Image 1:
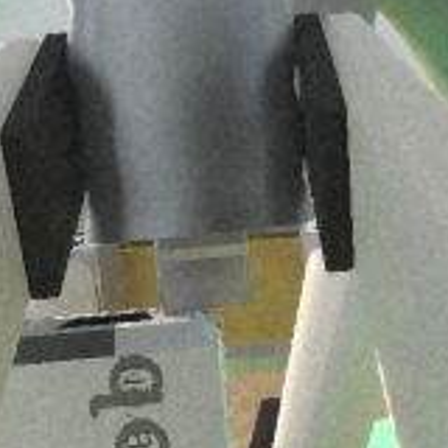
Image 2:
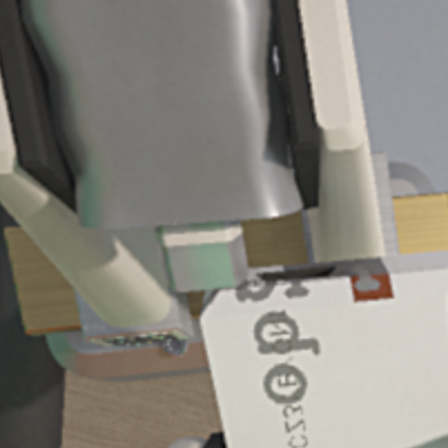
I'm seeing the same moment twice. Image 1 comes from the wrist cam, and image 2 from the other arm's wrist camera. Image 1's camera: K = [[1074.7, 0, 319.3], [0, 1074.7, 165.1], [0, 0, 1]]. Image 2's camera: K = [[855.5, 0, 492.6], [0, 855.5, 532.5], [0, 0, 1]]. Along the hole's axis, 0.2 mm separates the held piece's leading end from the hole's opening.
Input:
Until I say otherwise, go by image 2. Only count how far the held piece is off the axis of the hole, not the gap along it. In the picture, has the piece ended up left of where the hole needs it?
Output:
Yes
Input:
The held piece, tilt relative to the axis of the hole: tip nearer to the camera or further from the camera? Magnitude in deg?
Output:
1.0° further
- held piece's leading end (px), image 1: [208, 305]
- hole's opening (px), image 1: [106, 319]
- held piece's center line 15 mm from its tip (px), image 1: [193, 150]
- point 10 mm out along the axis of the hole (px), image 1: [96, 214]
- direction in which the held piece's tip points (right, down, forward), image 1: [0.09, 0.99, 0.03]
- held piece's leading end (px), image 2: [207, 284]
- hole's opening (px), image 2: [296, 274]
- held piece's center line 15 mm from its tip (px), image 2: [176, 131]
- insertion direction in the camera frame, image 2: [0.04, 0.86, 0.51]
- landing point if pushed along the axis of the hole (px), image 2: [207, 286]
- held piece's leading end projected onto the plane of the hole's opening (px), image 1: [208, 307]
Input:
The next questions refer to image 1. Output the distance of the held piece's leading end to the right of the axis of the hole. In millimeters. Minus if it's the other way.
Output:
+9.6
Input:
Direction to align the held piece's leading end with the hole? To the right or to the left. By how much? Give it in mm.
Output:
9.6 mm left
